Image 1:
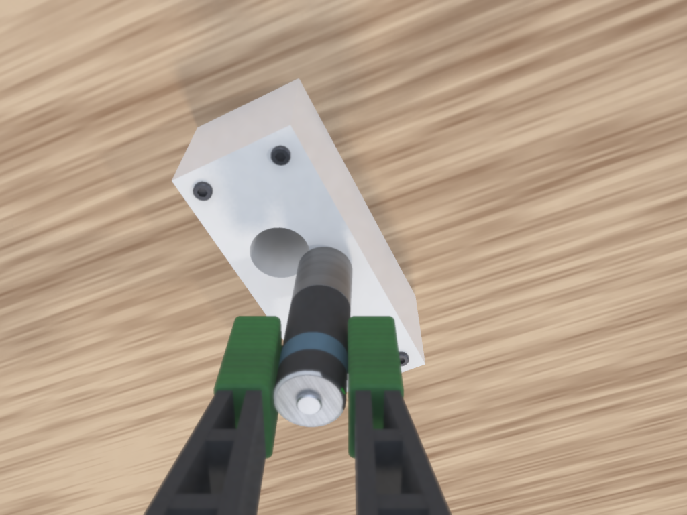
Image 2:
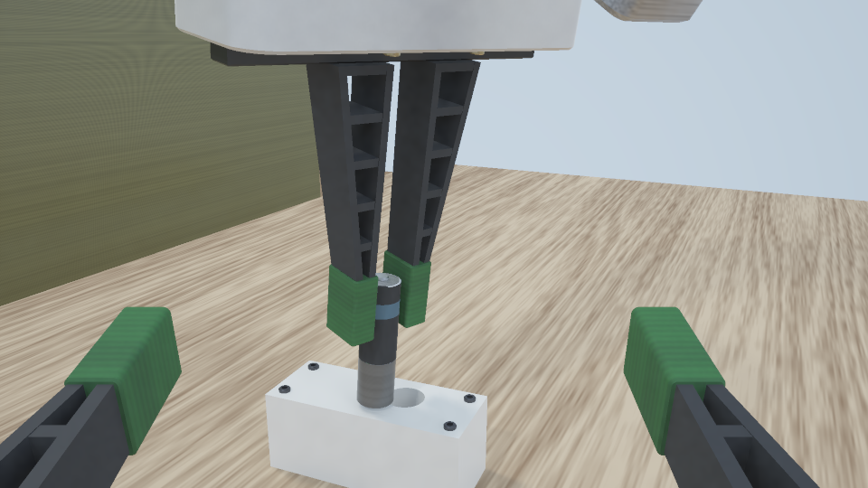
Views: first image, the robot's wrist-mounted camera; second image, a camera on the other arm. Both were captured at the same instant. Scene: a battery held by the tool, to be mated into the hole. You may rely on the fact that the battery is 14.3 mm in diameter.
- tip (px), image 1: (325, 270)
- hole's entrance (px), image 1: (279, 253)
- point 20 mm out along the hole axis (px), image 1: (272, 300)
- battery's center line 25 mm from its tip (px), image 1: (318, 326)
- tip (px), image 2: (375, 399)
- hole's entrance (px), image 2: (405, 397)
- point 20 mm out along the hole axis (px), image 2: (404, 351)
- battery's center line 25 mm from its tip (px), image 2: (378, 340)
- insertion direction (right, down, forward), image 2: [0.00, 0.96, 0.29]
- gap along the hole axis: 1.8 mm
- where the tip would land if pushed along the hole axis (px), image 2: (375, 403)
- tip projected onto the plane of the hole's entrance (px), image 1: (325, 266)

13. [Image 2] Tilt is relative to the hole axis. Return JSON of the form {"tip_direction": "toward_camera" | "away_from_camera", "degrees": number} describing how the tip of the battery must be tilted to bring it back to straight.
{"tip_direction": "toward_camera", "degrees": 2}

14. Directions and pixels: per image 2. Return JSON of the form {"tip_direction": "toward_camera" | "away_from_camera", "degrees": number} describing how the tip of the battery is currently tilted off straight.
{"tip_direction": "away_from_camera", "degrees": 2}

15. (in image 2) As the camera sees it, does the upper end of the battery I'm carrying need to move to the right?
No

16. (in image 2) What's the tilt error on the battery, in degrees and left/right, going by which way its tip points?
4° left

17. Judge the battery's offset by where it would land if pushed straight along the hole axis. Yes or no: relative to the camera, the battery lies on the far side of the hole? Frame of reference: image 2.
No

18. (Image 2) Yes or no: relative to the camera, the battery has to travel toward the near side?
No

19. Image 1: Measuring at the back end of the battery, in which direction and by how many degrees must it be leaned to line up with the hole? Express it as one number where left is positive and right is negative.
-2°

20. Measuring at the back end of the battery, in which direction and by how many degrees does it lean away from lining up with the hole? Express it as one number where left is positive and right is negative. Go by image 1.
+2°
